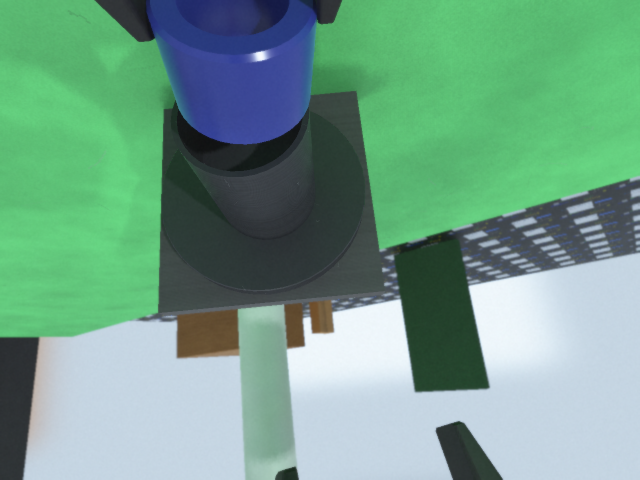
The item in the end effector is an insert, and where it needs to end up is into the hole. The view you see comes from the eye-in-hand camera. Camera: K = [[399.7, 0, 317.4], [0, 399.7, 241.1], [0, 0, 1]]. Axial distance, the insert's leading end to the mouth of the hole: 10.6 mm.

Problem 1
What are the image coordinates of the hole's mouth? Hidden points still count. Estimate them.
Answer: (239, 114)
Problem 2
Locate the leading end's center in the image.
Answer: (244, 90)
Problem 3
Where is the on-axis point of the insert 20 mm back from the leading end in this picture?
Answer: (234, 4)
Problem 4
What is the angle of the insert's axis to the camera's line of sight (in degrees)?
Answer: 45°
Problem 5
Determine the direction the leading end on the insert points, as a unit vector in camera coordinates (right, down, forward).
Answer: [-0.08, 0.41, 0.91]
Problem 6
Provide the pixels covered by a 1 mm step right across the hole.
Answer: 4.1
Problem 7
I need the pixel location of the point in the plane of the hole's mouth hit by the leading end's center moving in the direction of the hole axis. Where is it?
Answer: (252, 118)
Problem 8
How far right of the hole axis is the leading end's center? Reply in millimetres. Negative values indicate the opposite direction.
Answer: +2.7
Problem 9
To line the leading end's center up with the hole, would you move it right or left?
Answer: Left
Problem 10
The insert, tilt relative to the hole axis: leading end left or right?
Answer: Left
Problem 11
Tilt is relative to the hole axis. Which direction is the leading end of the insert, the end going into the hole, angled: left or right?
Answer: left
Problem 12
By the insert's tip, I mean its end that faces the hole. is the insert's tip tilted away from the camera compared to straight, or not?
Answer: no
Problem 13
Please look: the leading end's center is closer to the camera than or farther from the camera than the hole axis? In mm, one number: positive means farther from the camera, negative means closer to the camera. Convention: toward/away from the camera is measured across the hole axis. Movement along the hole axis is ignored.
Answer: -2.3
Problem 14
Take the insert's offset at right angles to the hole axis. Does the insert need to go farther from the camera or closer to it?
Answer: Farther from the camera, by 2.3 mm.
